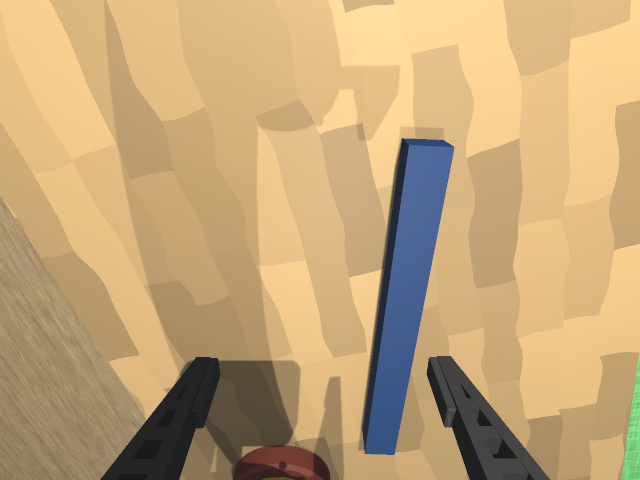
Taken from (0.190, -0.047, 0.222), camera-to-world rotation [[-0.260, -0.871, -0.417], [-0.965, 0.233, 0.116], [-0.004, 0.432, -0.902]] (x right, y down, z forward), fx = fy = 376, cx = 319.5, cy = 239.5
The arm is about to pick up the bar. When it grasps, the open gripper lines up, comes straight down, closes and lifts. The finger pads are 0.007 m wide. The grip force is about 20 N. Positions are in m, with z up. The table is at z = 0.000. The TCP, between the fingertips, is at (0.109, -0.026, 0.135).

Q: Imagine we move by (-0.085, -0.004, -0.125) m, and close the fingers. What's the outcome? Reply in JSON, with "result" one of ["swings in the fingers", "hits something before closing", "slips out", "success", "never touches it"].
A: {"result": "hits something before closing"}

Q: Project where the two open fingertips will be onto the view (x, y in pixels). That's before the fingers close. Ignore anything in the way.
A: (314, 321) and (404, 321)

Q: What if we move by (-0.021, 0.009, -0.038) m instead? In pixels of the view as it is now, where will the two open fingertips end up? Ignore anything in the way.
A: (240, 340) and (390, 339)

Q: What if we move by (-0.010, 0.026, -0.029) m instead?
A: (185, 341) and (345, 341)

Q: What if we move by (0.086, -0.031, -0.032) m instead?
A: (238, 29) and (467, 26)

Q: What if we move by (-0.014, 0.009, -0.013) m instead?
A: (220, 371) and (399, 370)

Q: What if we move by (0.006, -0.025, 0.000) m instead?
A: (293, 334) and (511, 333)

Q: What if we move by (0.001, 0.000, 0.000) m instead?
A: (216, 362) and (425, 362)

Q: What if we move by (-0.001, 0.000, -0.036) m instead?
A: (243, 299) and (404, 298)

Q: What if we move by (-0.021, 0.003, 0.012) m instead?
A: (225, 450) and (436, 449)
